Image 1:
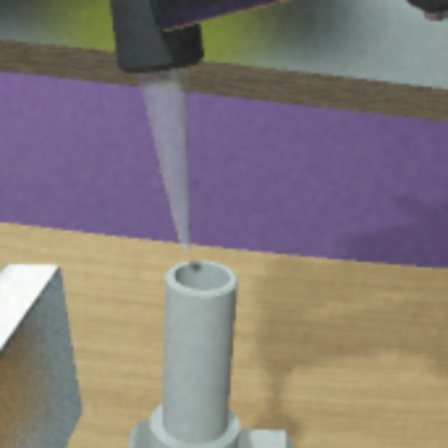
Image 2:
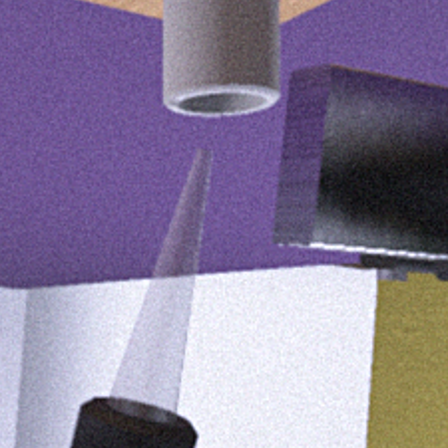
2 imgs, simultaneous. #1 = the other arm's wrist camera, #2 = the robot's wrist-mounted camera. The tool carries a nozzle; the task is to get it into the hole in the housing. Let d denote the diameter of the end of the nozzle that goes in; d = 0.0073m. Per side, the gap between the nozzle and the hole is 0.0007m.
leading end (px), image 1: (186, 249)
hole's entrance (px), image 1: (201, 276)
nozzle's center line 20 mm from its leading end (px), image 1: (168, 117)
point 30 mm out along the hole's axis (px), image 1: (215, 84)
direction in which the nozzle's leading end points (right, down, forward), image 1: [0.10, 0.98, 0.18]
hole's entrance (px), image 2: (221, 103)
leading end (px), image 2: (205, 150)
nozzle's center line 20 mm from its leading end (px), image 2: (157, 344)
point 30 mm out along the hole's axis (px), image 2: (221, 411)
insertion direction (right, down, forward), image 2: [0.00, -1.00, 0.00]
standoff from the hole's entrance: 4 mm
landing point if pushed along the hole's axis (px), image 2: (205, 109)
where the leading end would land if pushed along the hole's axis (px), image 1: (185, 274)

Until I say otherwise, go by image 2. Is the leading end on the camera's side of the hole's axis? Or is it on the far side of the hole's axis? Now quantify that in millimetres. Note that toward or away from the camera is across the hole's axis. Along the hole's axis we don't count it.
2 mm to the far side

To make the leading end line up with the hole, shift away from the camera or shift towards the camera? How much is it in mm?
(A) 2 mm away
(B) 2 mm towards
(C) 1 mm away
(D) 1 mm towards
B

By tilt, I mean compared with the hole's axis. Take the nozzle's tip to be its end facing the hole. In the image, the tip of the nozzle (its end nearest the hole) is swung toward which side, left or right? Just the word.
right

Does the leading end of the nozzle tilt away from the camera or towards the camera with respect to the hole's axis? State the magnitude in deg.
6° towards

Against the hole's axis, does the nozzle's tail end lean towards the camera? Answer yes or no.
no

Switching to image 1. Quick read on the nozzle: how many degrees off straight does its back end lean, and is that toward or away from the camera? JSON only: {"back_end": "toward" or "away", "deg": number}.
{"back_end": "away", "deg": 10}
